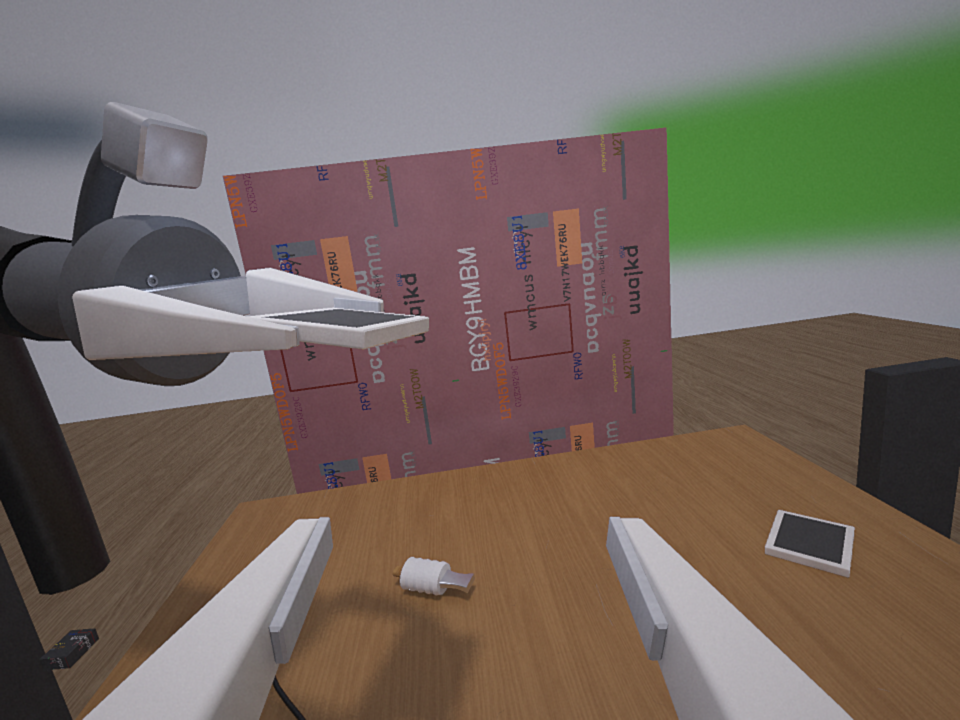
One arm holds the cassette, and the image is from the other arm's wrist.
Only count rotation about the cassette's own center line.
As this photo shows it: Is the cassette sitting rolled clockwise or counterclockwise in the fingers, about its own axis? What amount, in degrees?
5.8° clockwise

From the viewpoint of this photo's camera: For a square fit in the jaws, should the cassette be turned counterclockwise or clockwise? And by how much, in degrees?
5.8° counterclockwise

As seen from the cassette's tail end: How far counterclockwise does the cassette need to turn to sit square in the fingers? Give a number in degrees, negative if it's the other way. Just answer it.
-5.8
